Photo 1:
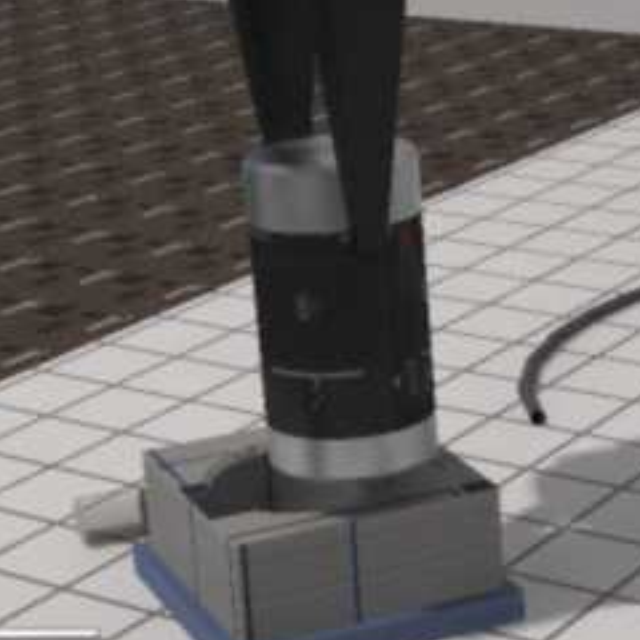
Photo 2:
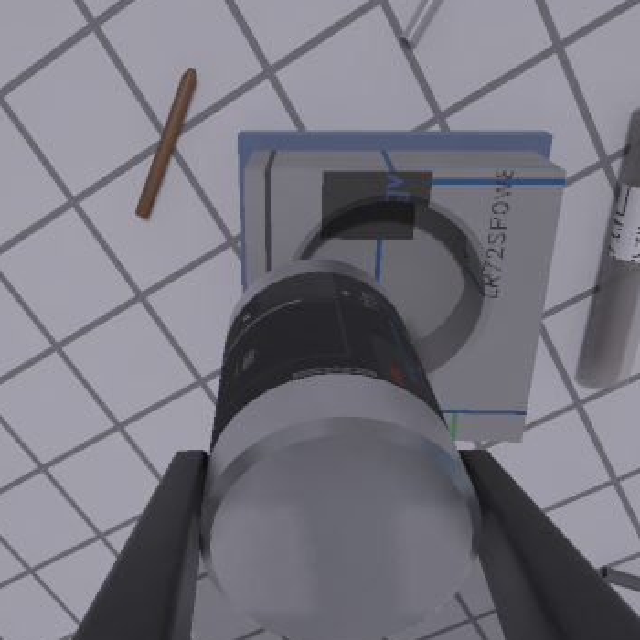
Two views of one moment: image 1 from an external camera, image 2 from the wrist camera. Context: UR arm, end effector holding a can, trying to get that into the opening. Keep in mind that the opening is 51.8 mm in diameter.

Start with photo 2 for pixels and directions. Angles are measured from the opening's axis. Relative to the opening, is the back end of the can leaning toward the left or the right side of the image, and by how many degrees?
Toward the right side, 3 degrees
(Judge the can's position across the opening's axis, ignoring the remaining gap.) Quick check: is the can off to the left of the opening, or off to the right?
It's off to the left.
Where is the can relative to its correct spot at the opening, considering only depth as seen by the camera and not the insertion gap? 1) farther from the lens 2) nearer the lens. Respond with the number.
1
